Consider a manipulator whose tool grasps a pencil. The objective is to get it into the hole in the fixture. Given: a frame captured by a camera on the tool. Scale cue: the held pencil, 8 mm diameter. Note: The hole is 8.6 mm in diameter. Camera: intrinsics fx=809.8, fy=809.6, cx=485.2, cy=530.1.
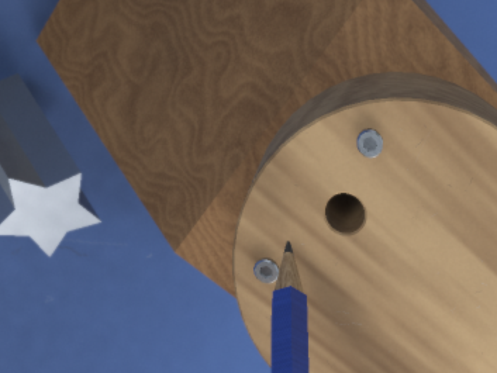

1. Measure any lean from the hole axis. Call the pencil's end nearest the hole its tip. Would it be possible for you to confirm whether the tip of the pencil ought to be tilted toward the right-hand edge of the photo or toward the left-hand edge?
It ought to be tilted toward the right-hand edge.

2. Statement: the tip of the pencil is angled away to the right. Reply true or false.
false

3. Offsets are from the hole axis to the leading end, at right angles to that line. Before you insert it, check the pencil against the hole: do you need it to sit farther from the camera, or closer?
Closer

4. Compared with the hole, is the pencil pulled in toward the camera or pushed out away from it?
Pushed out

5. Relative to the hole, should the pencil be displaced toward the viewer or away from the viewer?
Toward the viewer

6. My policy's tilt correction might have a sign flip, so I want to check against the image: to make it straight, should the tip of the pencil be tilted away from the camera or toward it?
The tip should be tilted away from the camera.

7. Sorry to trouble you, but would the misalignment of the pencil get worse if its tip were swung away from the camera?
No

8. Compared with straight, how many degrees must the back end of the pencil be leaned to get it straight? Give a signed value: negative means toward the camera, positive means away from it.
-20°

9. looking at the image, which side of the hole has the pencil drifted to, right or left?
left

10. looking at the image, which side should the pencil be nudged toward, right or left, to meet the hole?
right
